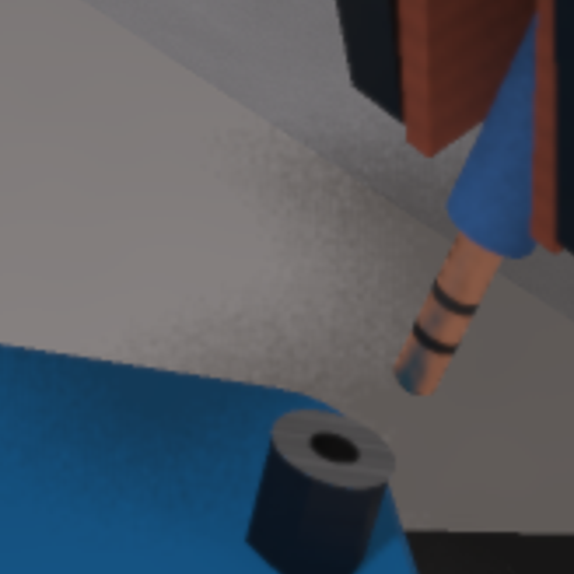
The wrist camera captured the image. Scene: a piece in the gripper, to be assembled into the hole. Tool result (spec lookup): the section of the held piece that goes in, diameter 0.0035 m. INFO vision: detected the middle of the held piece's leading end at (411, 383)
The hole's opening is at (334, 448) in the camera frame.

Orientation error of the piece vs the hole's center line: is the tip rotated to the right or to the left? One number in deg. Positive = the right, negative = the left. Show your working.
Tip at (411, 383)
10 mm back along its center line: (467, 272)
If it were straight, that would be at (450, 260)
The difference has a component of 19.5 px to the right
At about 14.39 px/mm, that's 19.5 / 14.39 = 1.4 mm
Its rear end leans asin(1.4 / 10) = 8° that way, so its tip points to the left
Answer: -8
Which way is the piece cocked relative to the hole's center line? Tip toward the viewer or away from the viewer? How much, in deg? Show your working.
If it were straight, the piece would be seen about 61° from end-on
It's seen about 58° from end-on
Its rear end leans 61 - 58 = 3° toward the viewer, so its tip points away from the viewer
Answer: Away, 3 deg
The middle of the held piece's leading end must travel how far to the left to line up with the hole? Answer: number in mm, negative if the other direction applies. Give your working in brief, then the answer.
Tip at (411, 383), hole at (334, 448)
Gap along the axis ≈ 7.3 mm
Pushed straight in, it lands at (386, 465)
Its miss has a component of 54.8 px to the right
Scale that way ≈ 13.22 px/mm
Offset = 54.8 / 13.22 = 4.1 mm
Answer: 4.1
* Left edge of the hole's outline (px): (309, 439)
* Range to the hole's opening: 14.8 cm
